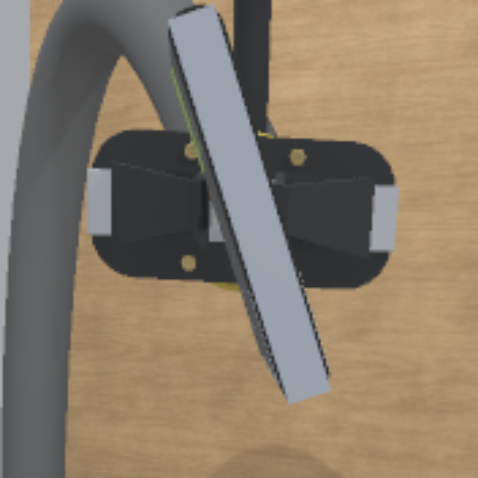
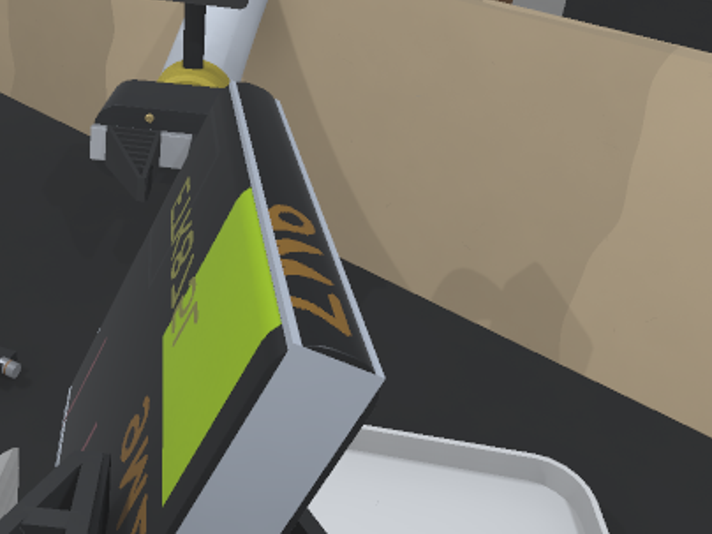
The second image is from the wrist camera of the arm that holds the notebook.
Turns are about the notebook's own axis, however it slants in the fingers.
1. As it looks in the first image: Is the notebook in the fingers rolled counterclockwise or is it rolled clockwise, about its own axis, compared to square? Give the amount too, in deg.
counterclockwise, 21.2 deg

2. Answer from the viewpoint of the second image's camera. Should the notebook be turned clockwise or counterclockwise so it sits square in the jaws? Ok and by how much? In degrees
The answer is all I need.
counterclockwise, 21.2 deg

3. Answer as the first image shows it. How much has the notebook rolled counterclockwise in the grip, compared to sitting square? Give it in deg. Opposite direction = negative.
21.2

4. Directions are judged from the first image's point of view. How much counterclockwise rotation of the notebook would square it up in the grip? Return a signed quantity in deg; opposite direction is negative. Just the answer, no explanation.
-21.2
